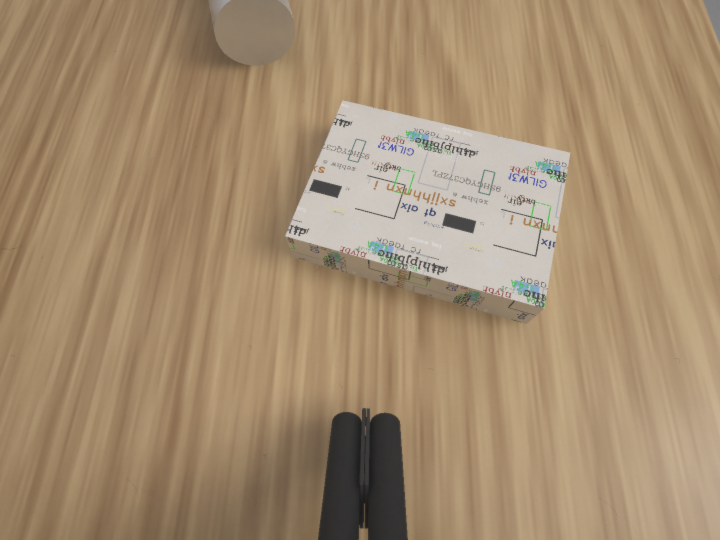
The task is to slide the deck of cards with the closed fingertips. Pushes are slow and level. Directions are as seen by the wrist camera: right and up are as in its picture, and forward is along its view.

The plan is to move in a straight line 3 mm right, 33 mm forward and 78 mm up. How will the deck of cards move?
It slides, and turns clockwise by about 20° (seen from above).

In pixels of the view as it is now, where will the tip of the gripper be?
[373, 201]

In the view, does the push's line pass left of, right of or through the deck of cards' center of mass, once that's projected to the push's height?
Left of it
